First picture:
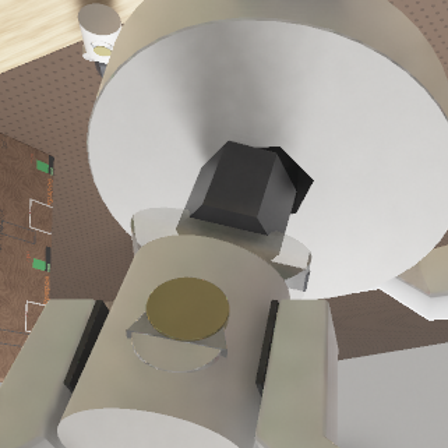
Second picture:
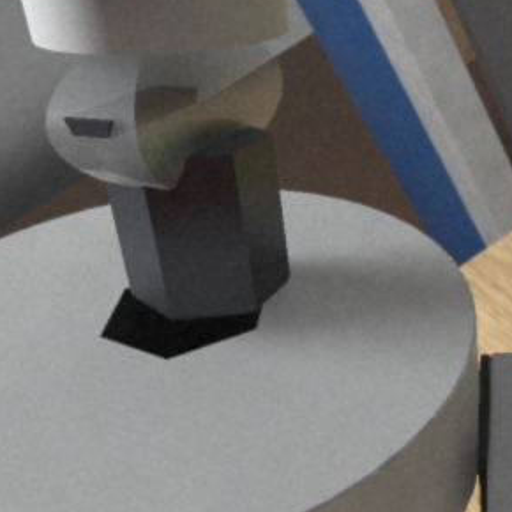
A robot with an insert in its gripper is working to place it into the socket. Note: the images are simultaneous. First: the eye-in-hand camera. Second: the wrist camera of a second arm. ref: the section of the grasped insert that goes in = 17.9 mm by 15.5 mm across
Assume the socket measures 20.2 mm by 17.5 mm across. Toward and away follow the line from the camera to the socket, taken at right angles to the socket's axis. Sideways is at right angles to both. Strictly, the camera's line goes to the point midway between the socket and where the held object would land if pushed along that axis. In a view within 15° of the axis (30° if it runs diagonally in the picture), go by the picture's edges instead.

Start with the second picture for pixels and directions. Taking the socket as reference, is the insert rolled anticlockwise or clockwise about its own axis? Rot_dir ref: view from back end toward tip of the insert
Clockwise
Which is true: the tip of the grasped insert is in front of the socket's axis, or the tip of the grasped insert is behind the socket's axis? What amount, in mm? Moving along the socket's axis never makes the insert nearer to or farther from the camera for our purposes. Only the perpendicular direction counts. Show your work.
The second picture: tip at [213, 290], socket at [188, 308]
The first picture: tip at [250, 176], socket at [262, 183]
Let g be the gap along the axis, d the offset away from the second picture's camera, and s the offset to the right in the second picture
s ≈ 3.3 mm
In the second picture it looks 1.4 mm out along the axis: 0.86 g + 0.51 d - 0.01 s = 1.4
In the first picture it looks -2.3 mm across the axis (right is positive): -0.81 d - 0.58 s = -2.3
Solving: g = 1.4 mm, d = 0.5 mm
Final answer: 0.5 mm behind
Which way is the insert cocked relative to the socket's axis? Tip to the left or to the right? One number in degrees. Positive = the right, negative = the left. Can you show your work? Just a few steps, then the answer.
Tip at [213, 290]
20 mm back along its center line: [182, 114]
If it were straight, that would be at [168, 123]
The difference has a component of 16.2 px to the right
At about 10.06 px/mm, that's 16.2 / 10.06 = 1.6 mm
Its back end leans asin(1.6 / 20) = 5° that way, so its tip points to the left
Final answer: -5
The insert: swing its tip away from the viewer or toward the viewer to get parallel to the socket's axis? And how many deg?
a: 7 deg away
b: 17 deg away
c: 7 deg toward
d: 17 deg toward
a
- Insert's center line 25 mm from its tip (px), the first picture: [217, 273]
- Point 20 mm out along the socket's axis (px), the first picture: [255, 259]
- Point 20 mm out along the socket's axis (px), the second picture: [138, 143]
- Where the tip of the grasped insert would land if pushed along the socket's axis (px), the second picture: [216, 299]
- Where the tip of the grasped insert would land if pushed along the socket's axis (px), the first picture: [251, 172]
